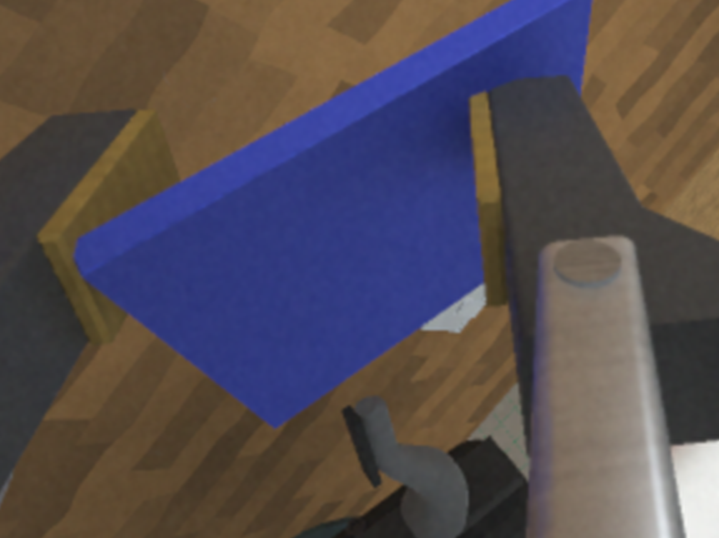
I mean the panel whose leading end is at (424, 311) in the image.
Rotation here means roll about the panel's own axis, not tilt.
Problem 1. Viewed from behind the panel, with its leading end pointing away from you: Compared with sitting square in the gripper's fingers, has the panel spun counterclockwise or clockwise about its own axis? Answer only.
counterclockwise

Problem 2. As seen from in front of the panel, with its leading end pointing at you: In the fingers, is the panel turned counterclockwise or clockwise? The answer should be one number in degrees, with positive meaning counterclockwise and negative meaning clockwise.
-32

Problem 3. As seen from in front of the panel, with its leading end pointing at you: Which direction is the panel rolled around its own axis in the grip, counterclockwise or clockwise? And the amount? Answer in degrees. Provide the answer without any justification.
32° clockwise
